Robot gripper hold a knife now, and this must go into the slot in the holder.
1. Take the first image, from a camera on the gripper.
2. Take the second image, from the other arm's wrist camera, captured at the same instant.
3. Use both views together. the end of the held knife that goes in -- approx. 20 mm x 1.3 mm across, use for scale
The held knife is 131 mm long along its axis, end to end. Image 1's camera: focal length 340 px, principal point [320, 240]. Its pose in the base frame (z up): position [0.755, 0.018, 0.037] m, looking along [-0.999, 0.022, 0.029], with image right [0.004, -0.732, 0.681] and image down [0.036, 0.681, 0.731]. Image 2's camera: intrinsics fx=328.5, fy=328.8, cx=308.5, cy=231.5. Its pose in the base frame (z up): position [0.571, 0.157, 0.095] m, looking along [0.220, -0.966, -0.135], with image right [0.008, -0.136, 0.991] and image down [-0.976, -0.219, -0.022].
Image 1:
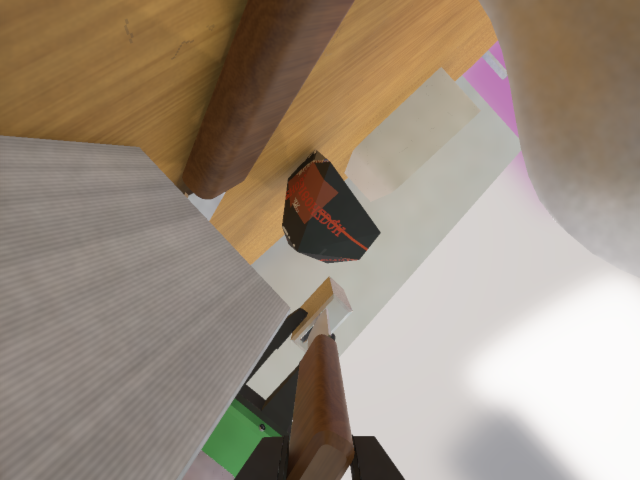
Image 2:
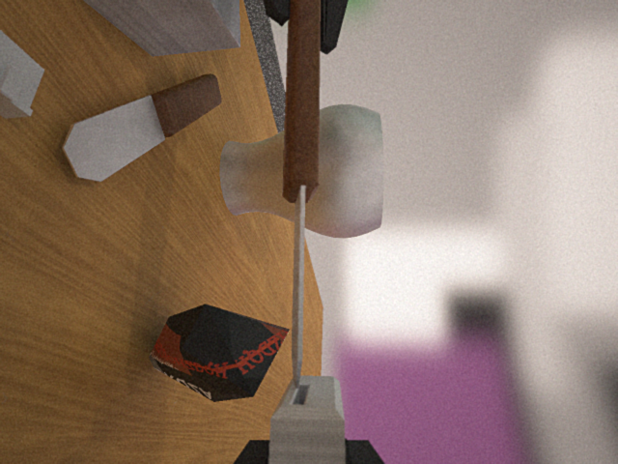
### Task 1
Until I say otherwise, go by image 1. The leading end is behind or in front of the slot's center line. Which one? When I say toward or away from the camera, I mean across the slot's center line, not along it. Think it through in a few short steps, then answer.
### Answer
Image 1: leading end at [318, 319], slot at [313, 328]
Image 2: leading end at [295, 384], slot at [301, 392]
Let g be the gap along the axis, d the offset away from image 1's camera, and s the offset to the right in image 1
s ≈ 2.5 mm
In image 1 it looks -5.7 mm out along the axis: 0.29 g + 0.96 d - 0.02 s = -5.7
In image 2 it looks 2.0 mm out along the axis: 0.97 g - 0.18 d + 0.14 s = 2.0
Solving: g = 0.6 mm, d = -6.1 mm
=> in front
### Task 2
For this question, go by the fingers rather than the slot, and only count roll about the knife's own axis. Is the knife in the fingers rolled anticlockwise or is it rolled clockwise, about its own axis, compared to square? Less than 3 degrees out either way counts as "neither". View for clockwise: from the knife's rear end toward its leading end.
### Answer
clockwise
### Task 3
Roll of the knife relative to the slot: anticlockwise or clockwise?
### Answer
anticlockwise
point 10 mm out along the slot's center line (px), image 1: [313, 333]
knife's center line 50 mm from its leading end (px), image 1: [318, 348]
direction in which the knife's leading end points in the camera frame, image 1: [-0.01, -0.04, 1.00]
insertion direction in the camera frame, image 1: [-0.01, -0.04, 1.00]
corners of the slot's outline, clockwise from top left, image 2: [299, 383], [309, 383], [303, 404], [291, 403]
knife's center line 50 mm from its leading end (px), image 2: [299, 216]
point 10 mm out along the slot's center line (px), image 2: [302, 353]
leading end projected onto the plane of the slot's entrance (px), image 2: [295, 386]
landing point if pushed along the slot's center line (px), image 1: [318, 319]
